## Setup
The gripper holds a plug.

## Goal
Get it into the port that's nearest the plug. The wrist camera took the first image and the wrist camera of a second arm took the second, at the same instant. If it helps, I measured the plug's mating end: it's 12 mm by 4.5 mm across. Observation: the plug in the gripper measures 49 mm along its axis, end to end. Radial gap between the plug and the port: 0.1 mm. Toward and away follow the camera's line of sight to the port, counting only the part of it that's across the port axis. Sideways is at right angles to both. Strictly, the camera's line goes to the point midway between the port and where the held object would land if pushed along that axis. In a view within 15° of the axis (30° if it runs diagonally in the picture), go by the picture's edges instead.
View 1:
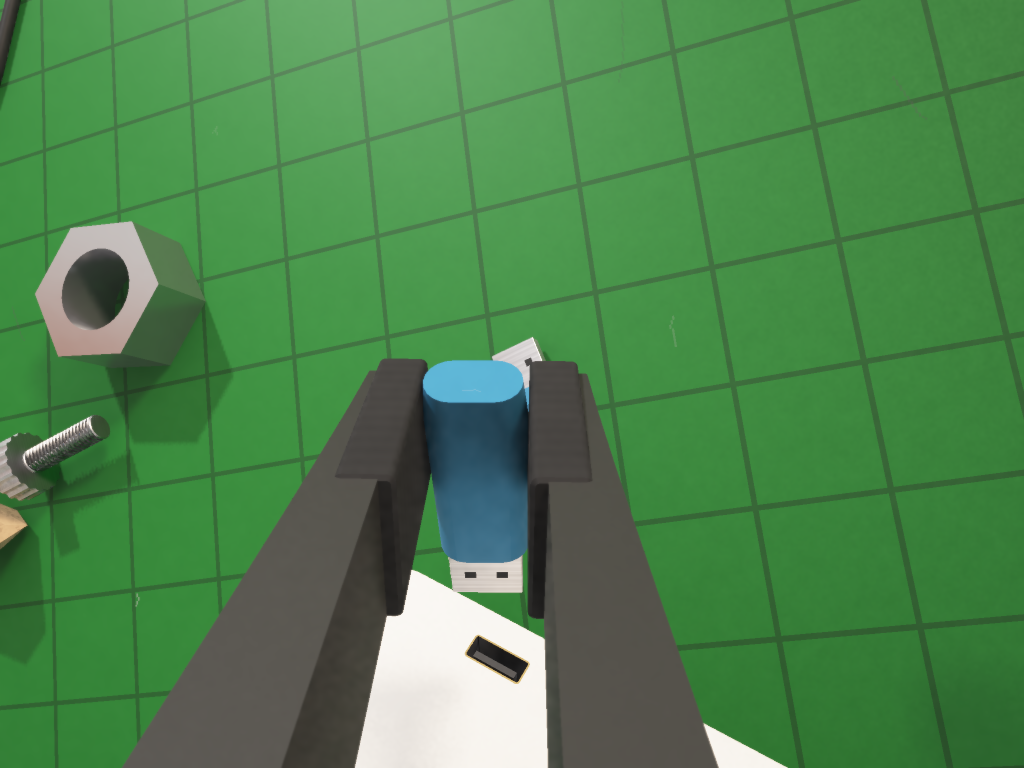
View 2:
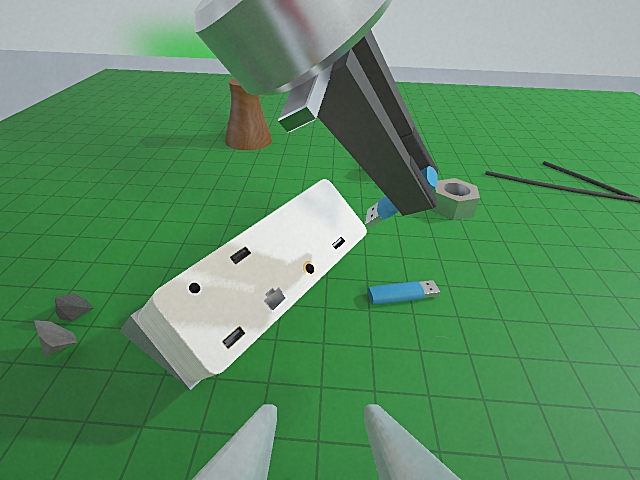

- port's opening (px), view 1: x=497, y=658
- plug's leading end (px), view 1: x=488, y=581
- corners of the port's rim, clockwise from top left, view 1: x=477, y=635, x=528, y=663, x=517, y=683, x=465, y=654
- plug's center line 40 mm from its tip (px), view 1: x=476, y=427
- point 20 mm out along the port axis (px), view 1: x=496, y=610
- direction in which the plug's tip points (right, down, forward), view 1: [0.02, 0.70, 0.71]
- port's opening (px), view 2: x=338, y=242
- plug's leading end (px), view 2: x=368, y=218
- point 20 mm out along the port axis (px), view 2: x=356, y=230
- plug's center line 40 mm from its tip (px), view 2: x=418, y=185
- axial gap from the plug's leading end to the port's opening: 34.0 mm
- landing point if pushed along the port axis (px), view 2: x=336, y=240
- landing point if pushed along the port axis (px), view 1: x=491, y=668

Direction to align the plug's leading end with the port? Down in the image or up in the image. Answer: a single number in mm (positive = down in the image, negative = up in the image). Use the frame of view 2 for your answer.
2.3

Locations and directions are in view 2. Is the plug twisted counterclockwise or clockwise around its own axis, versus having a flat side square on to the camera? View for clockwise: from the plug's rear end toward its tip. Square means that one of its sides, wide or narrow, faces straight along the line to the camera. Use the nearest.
counterclockwise

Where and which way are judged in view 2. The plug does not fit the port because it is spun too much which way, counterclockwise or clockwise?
counterclockwise

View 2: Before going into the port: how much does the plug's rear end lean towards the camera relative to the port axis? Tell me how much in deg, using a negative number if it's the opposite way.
-1.9

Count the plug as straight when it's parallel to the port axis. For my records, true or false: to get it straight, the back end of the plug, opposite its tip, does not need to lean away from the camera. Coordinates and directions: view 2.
True
